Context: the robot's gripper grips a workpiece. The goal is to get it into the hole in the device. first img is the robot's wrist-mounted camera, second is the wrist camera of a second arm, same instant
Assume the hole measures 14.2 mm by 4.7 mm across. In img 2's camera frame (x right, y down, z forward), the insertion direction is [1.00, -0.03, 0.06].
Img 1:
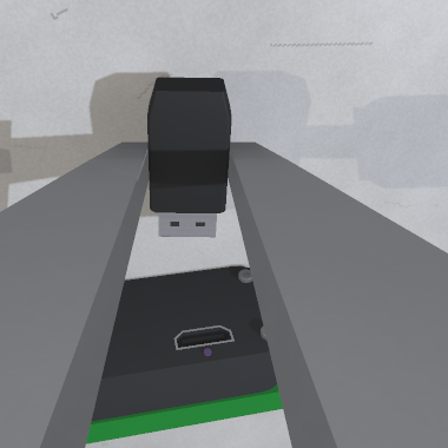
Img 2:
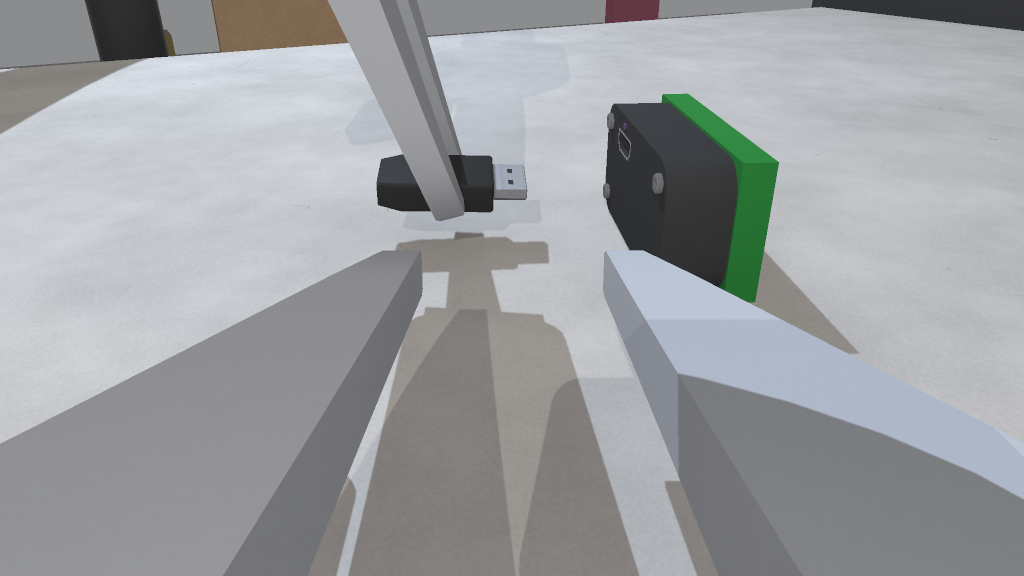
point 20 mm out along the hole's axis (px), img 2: (552,146)
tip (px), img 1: (187,231)
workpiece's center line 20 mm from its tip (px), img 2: (452,182)
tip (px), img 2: (525,184)
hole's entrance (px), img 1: (203,336)
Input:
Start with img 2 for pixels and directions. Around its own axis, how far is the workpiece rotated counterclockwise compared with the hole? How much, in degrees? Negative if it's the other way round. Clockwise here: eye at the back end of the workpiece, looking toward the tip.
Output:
-11
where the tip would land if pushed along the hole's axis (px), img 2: (623,181)
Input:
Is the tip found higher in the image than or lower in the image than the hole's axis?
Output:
lower
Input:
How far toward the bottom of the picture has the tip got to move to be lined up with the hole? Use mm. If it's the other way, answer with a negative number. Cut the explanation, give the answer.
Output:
-10.0
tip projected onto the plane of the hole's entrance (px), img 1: (187,310)
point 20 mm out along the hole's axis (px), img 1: (204,279)
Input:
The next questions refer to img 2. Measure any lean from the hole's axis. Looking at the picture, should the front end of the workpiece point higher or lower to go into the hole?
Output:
higher
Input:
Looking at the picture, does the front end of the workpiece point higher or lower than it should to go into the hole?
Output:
lower
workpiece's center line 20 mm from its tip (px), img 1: (188,164)
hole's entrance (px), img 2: (624,145)
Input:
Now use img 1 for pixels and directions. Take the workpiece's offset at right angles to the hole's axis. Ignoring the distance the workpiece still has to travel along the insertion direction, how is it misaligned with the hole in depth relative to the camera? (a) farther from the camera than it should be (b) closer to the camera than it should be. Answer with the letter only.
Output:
a
